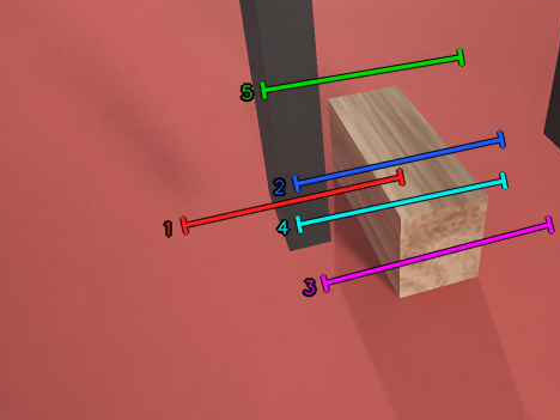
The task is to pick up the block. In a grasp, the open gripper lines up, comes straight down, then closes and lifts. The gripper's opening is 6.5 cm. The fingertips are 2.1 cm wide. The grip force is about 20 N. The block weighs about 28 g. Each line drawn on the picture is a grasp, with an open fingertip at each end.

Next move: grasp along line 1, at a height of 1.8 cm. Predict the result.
A finger hits the block on the way in.
